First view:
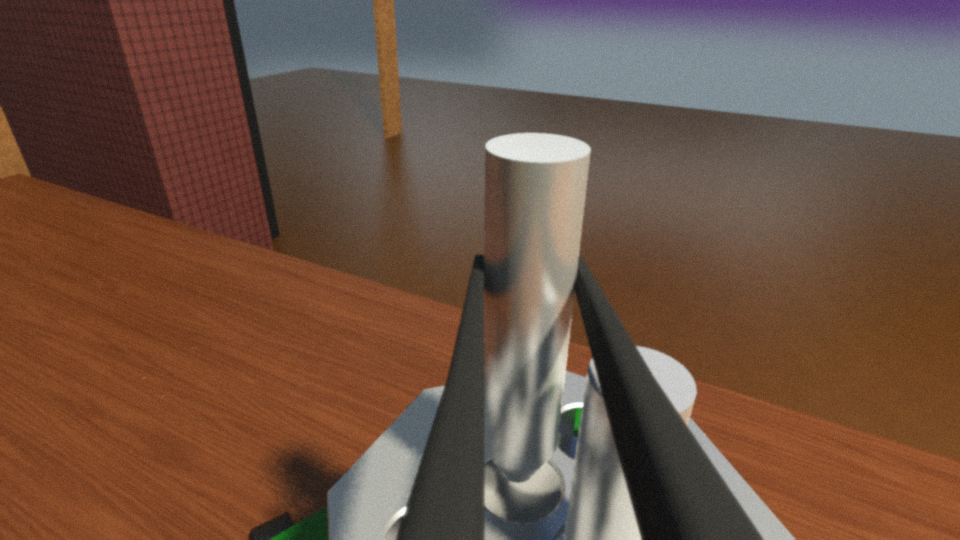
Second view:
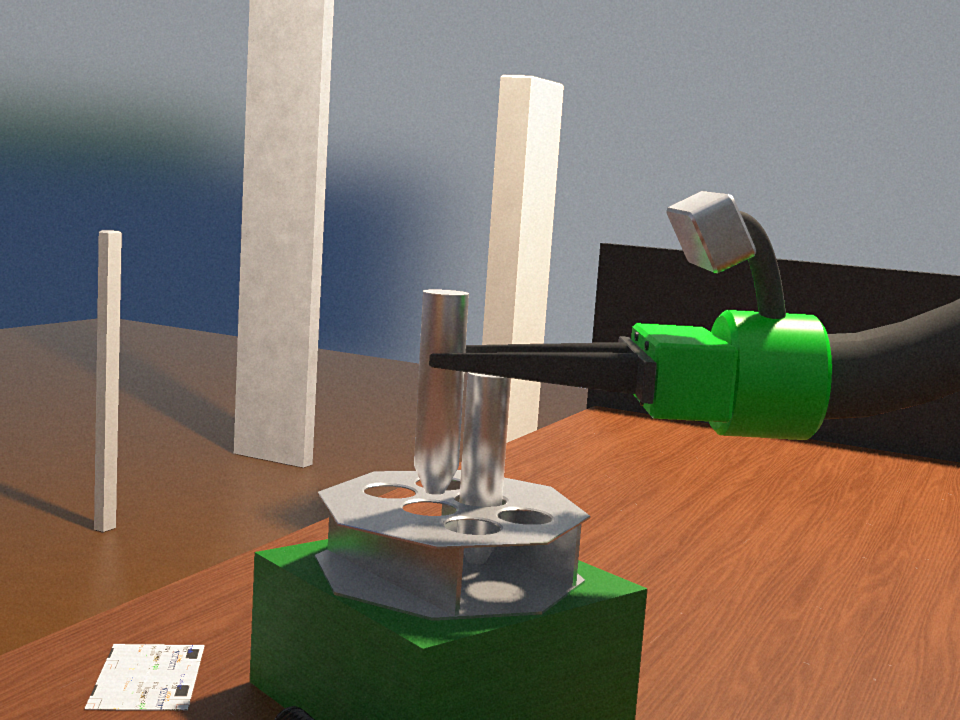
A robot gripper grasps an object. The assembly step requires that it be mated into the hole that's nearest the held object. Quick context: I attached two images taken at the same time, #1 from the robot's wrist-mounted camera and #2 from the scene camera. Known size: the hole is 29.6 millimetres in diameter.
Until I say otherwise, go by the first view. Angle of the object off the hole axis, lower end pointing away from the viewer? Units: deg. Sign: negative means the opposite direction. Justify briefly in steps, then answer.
Lower end at [517, 469]
50 mm back along its center line: [524, 349]
If it were straight, that would be at [524, 350]
The difference has a component of 0.8 px away from the viewer
At about 2.16 px/mm, that's 0.8 / 2.16 = 0.4 mm
Its top leans asin(0.4 / 50) = 0° that way
So: 0

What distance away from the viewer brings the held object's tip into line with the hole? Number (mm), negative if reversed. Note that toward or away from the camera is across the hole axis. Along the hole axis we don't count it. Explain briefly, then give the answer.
The first view: lower end at [517, 469], hole at [519, 482]
The second view: lower end at [434, 491], hole at [429, 507]
Let g be the gap along the axis, d the offset away from the first view's camera, and s the offset to the right in the first view
s ≈ -1.0 mm
In the first view it looks 3.9 mm out along the axis: 0.63 g + 0.78 d = 3.9
In the second view it looks 8.5 mm out along the axis: 0.96 g + 0.03 d + 0.28 s = 8.5
Solving: g = 9.2 mm, d = -2.4 mm
So: 2.4

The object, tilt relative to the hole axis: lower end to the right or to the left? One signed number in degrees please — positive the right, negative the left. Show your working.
Lower end at [517, 469]
50 mm back along its center line: [524, 349]
If it were straight, that would be at [524, 350]
The difference has a component of 0.1 px to the left
At about 3.49 px/mm, that's 0.1 / 3.49 = 0.0 mm
Its top leans asin(0.0 / 50) = 0° that way
So: 0
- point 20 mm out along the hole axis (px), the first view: [521, 441]
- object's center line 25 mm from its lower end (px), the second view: [437, 447]
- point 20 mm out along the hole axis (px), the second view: [431, 471]
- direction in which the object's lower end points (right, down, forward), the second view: [-0.06, 0.99, 0.16]
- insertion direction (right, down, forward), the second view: [-0.07, 0.99, 0.16]
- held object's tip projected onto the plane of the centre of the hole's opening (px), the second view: [433, 508]
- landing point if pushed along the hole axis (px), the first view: [515, 487]
